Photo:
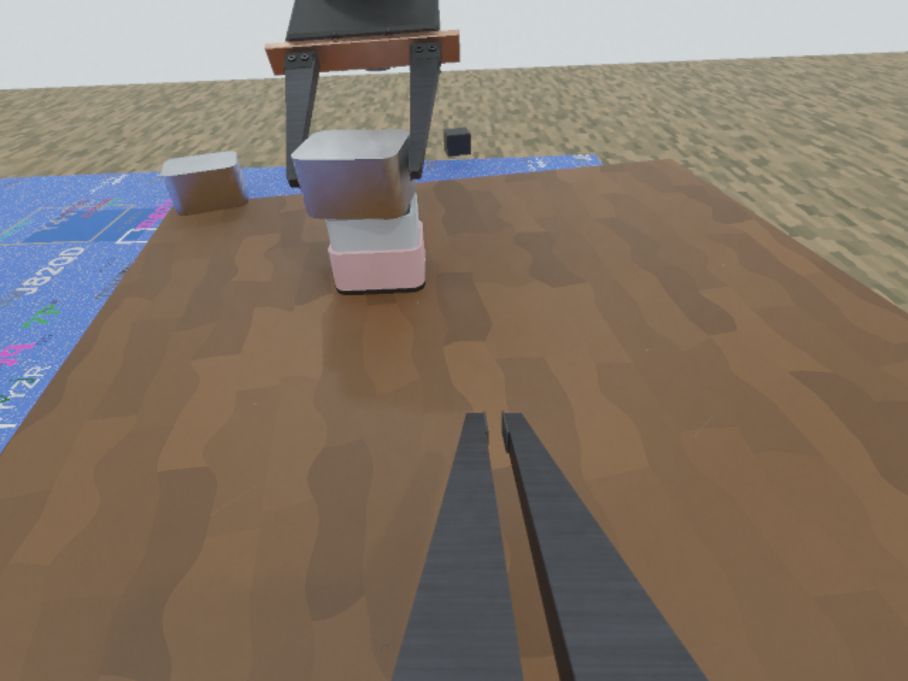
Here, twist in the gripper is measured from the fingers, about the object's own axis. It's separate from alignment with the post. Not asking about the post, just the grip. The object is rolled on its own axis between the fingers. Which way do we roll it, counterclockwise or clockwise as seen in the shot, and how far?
Counterclockwise, 10°
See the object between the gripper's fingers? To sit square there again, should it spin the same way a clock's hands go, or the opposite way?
It should spin the opposite way to a clock's hands, by 10°.
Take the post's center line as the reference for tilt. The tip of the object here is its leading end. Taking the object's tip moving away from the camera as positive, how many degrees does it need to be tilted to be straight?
-2°
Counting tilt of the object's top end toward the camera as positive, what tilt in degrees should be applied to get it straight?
-2°
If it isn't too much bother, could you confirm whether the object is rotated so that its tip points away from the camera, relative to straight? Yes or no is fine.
Yes
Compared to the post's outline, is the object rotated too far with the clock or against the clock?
with
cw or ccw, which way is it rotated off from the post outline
cw
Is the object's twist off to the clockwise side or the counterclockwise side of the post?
clockwise
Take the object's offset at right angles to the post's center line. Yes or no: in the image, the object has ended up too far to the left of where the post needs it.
Yes
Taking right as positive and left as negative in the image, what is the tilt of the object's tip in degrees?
2°
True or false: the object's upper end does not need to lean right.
false
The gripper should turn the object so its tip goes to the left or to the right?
So the tip goes to the left.
